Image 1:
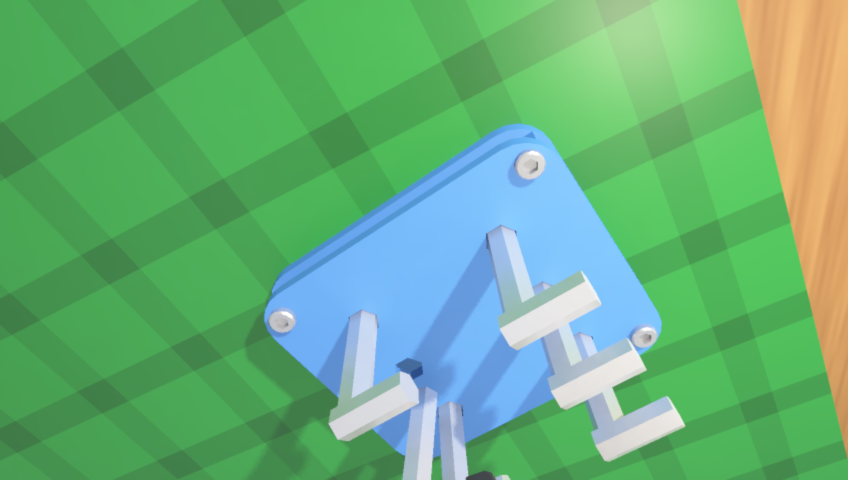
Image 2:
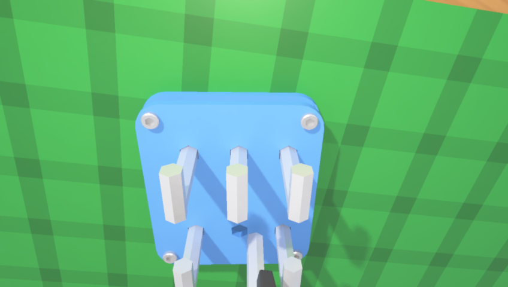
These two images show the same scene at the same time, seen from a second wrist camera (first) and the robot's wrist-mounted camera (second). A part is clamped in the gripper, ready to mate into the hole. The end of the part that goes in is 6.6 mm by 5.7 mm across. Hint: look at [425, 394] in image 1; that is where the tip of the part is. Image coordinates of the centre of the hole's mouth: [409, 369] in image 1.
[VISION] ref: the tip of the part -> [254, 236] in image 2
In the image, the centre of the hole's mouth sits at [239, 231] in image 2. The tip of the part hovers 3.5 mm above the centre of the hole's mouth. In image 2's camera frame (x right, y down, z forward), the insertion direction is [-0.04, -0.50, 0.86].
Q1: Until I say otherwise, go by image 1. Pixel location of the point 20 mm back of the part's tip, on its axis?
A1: [417, 468]

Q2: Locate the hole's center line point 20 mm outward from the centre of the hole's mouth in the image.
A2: [409, 435]

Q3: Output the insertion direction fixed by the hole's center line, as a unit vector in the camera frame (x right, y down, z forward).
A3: [-0.04, -0.50, 0.86]

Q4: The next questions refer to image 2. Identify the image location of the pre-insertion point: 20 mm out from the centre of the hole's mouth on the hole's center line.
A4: [238, 271]

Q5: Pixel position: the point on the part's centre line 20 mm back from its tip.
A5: [255, 282]

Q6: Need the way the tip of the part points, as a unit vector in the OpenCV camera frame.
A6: [-0.03, -0.60, 0.80]

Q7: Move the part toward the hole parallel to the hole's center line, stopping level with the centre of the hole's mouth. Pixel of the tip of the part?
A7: [254, 230]

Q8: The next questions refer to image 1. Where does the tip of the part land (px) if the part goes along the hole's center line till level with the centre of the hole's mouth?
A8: [424, 384]

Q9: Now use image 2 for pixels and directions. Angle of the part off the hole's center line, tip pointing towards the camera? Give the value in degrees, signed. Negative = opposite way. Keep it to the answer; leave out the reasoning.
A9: 7

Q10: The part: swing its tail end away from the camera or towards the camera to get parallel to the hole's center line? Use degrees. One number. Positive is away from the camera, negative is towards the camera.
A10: -7

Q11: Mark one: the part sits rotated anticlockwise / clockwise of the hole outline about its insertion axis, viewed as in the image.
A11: clockwise

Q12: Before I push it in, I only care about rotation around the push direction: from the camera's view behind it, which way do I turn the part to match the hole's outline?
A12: Counterclockwise

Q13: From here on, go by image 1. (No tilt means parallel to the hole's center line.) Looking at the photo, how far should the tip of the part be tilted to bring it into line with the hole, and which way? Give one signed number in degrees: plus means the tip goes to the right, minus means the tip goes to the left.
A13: -6°

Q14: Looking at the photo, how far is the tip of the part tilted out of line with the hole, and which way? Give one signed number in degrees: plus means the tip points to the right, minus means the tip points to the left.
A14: 6°
